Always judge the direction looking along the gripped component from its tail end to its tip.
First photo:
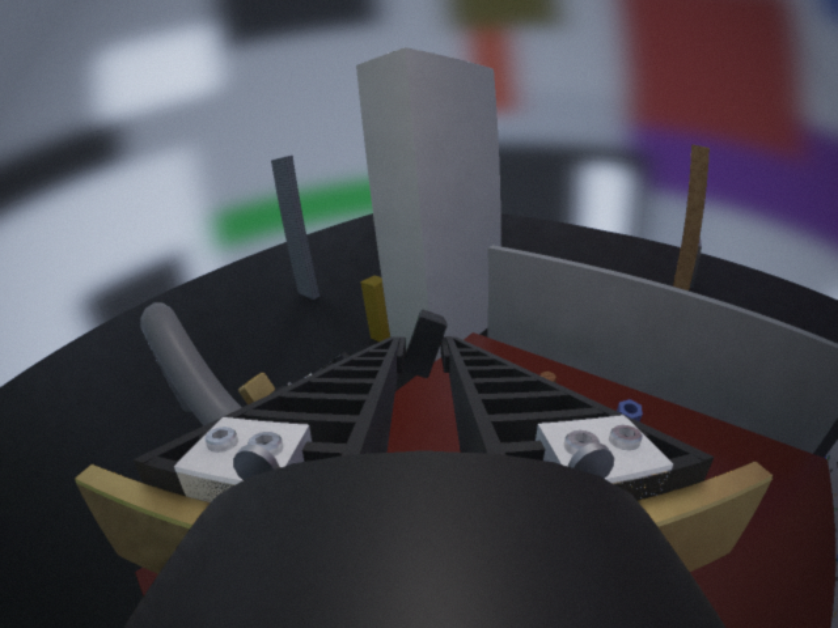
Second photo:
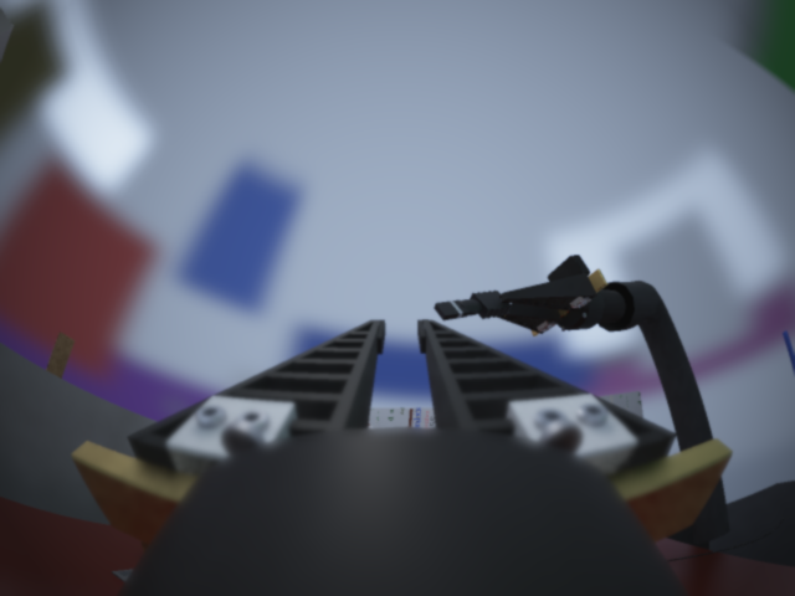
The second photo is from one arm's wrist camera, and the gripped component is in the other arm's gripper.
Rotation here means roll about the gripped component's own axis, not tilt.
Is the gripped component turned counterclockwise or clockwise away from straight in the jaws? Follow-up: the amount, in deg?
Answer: clockwise, 19°
